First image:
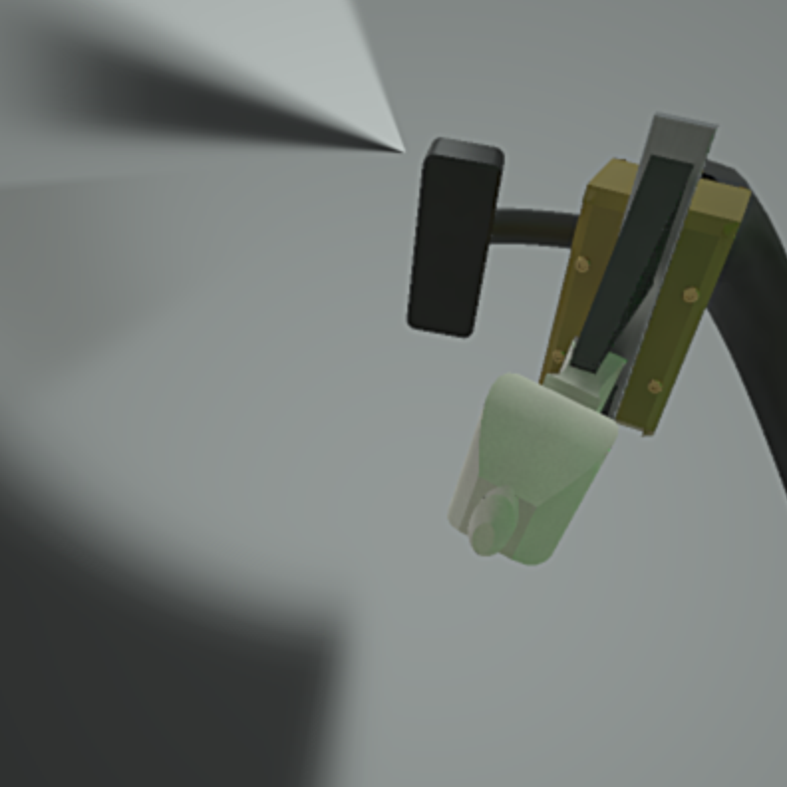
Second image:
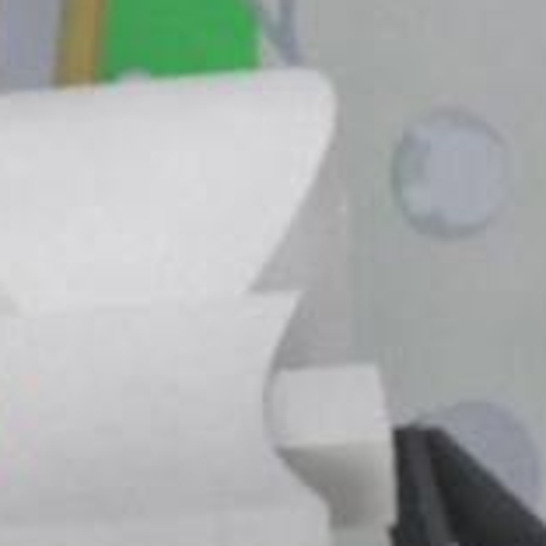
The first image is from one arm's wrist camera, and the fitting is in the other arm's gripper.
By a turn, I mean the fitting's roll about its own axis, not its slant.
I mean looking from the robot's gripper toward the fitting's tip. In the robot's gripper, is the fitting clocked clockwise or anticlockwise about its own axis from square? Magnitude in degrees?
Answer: Anticlockwise, 8°

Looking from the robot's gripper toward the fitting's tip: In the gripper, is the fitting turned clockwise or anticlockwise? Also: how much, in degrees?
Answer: Anticlockwise, 8°

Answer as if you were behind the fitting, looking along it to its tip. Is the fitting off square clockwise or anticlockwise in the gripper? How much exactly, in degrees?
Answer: Anticlockwise, 8°
